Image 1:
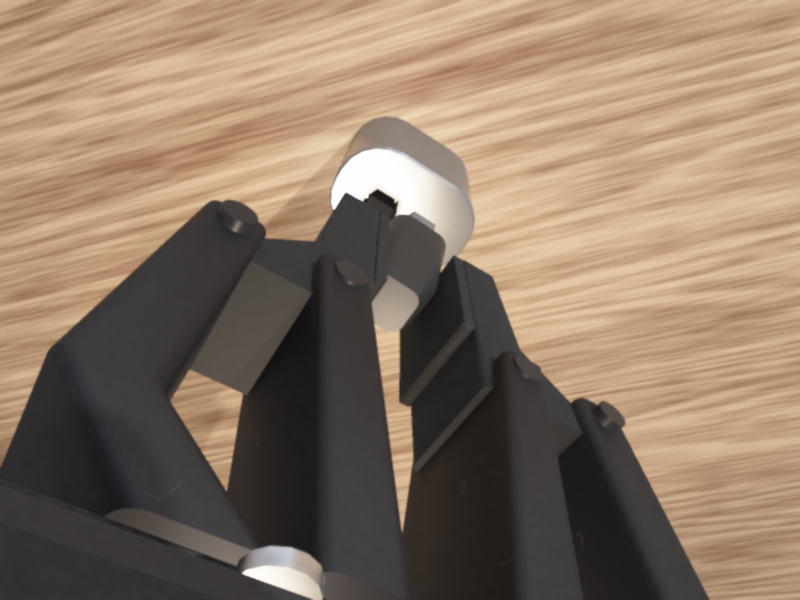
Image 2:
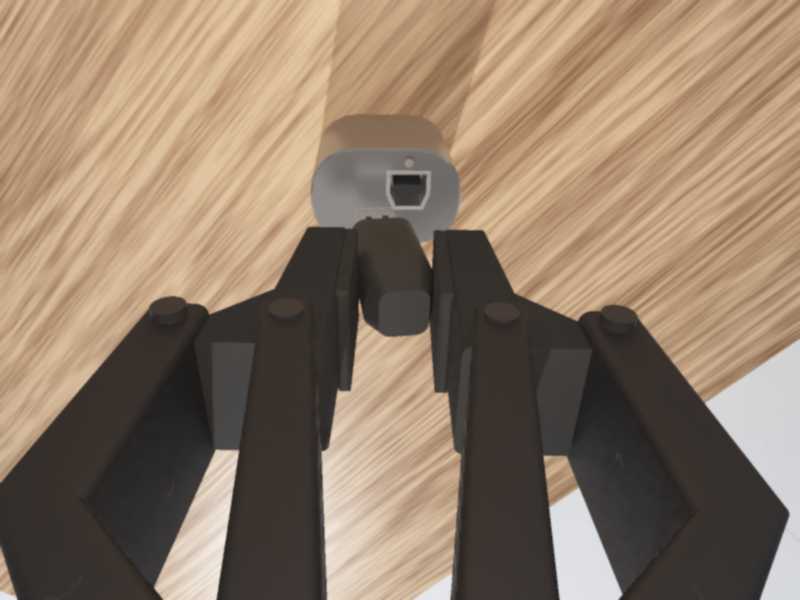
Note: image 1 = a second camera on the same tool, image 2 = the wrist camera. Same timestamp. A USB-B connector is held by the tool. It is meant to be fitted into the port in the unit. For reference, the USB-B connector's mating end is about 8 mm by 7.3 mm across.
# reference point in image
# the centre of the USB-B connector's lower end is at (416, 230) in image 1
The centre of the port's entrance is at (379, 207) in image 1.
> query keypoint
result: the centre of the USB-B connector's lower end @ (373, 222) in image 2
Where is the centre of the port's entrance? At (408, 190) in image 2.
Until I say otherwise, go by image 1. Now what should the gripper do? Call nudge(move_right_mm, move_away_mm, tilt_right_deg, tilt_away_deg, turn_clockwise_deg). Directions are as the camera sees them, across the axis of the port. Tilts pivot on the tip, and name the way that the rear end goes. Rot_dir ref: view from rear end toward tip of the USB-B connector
nudge(-8.9, -0.2, 6, 3, 0)
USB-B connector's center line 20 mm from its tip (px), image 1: (402, 264)
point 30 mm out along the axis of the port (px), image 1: (368, 263)
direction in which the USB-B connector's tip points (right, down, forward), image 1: [0.15, -0.42, 0.89]
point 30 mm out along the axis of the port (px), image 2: (417, 247)
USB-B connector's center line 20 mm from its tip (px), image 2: (387, 265)
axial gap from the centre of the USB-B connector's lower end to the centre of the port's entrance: 10 mm
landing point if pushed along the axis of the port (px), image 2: (373, 205)
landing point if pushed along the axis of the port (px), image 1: (417, 213)
